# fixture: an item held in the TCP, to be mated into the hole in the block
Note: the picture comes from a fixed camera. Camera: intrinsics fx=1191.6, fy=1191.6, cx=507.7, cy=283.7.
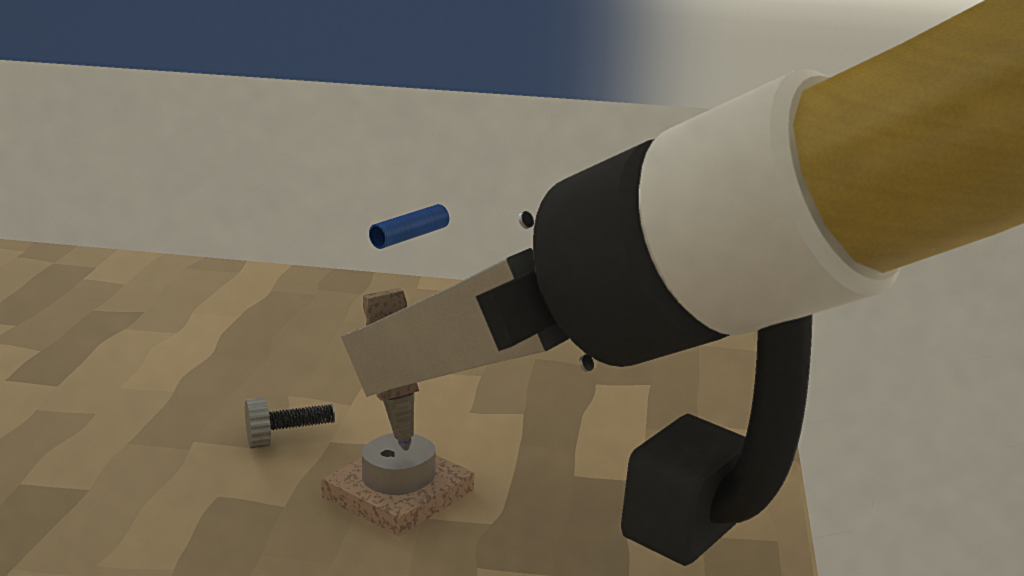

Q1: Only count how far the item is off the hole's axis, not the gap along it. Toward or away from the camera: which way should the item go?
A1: Away from the camera
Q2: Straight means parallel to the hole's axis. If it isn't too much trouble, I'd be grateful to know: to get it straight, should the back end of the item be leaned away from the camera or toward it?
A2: Toward
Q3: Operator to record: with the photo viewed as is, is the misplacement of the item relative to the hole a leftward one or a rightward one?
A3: Rightward
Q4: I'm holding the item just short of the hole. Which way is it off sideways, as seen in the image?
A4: Right.
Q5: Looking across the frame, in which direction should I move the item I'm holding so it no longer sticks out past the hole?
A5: To the left.
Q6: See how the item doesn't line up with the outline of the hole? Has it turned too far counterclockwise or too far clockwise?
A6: clockwise
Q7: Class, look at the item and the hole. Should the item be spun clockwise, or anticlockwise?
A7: anticlockwise
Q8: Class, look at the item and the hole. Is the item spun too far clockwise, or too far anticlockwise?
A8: clockwise
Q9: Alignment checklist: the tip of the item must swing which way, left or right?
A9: left
